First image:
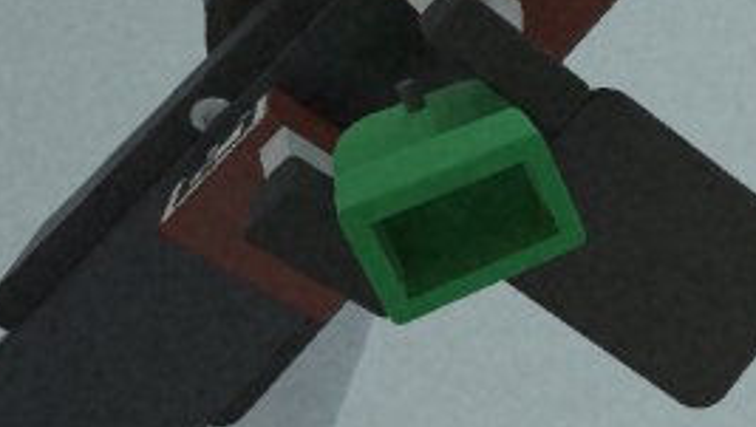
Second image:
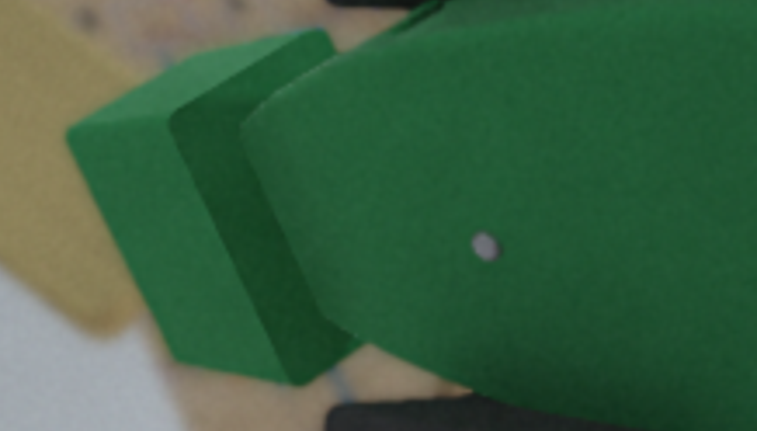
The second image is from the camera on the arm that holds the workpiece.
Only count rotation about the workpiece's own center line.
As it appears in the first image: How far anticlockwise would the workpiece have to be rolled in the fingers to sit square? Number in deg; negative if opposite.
28
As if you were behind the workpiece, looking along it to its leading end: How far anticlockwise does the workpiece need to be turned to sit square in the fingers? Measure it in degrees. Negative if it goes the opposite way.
-28
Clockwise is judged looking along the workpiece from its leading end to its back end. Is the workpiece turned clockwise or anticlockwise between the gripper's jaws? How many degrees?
clockwise, 28°
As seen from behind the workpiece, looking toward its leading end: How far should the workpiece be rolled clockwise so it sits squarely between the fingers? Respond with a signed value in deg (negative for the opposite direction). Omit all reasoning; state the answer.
28
